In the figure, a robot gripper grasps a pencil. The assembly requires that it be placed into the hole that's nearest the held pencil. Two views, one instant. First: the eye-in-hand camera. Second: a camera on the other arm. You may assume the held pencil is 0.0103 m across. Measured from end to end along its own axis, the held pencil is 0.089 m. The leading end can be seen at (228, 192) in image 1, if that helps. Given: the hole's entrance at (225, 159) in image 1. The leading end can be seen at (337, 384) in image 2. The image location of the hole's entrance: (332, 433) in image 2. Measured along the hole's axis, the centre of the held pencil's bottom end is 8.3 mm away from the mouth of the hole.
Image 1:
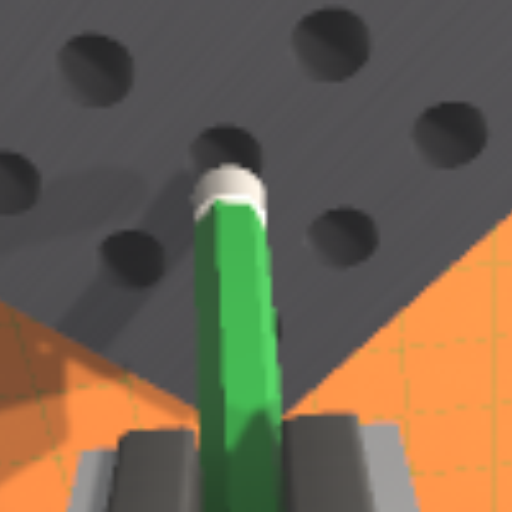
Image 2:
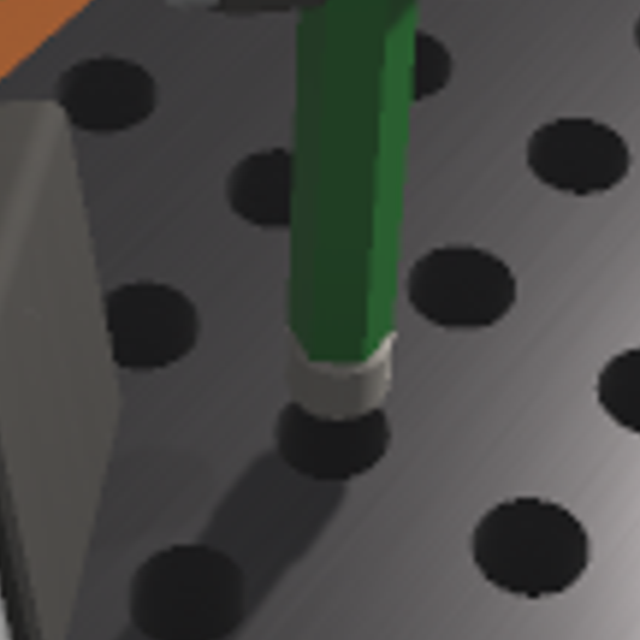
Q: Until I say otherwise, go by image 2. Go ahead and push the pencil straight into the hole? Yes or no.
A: Yes. It's lined up and straight, so guide it straight in.
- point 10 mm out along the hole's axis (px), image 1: (227, 197)
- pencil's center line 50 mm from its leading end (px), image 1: (241, 429)
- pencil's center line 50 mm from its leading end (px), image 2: (356, 27)
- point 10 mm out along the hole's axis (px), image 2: (335, 371)
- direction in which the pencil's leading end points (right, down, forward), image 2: [-0.09, 0.71, 0.70]
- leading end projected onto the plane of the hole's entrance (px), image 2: (334, 435)
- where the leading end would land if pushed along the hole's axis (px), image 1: (226, 161)
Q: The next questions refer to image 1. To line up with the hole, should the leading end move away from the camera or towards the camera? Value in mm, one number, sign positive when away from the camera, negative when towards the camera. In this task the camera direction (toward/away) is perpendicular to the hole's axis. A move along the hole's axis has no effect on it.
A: -0.3
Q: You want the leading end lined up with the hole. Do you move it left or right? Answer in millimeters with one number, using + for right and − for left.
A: -0.2
